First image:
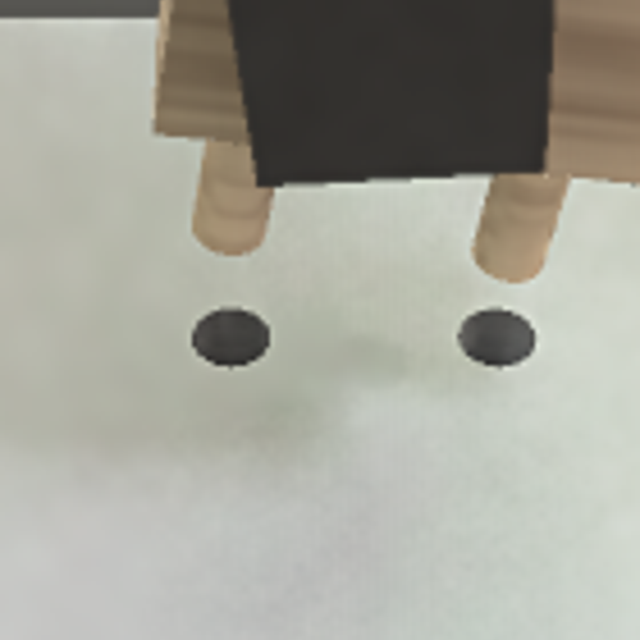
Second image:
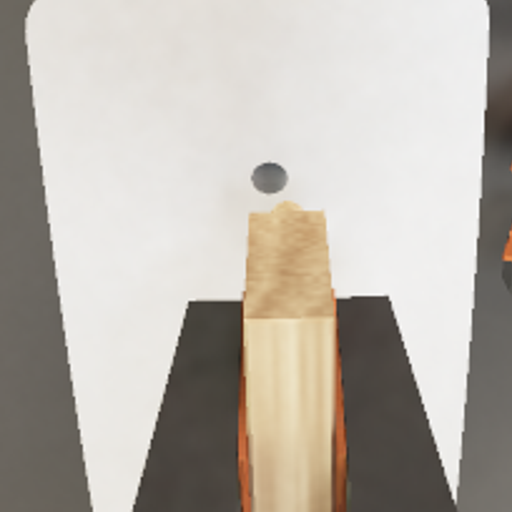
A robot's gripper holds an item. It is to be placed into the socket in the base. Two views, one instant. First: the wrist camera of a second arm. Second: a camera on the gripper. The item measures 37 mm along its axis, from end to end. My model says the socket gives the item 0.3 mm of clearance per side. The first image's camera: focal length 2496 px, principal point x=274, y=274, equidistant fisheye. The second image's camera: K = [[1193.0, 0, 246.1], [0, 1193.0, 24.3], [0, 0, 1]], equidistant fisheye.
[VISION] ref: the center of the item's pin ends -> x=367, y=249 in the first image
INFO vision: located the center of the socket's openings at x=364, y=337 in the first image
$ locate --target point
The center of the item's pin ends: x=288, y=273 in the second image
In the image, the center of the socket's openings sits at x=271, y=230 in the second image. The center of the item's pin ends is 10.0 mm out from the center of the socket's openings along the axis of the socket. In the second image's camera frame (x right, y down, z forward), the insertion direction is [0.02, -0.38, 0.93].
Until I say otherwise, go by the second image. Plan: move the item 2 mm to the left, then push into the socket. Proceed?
Not yet. Tilt the item's back end 7.7° away from the viewer, pivoting on its tip. Then make that move, and guide it straight in.
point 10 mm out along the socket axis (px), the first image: x=369, y=221
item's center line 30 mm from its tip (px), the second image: x=290, y=399
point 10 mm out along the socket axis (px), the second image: x=271, y=272
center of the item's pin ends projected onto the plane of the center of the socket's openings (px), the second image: x=287, y=231
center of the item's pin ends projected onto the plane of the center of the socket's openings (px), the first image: x=362, y=364
